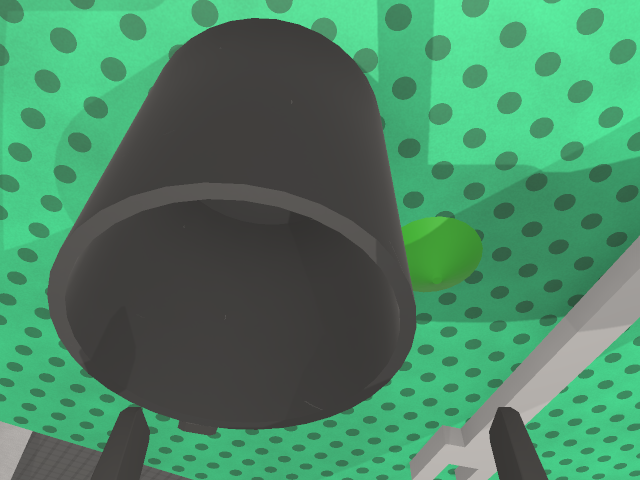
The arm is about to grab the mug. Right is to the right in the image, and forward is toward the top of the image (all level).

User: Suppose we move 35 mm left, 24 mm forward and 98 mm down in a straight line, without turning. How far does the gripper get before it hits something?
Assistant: About 39 mm
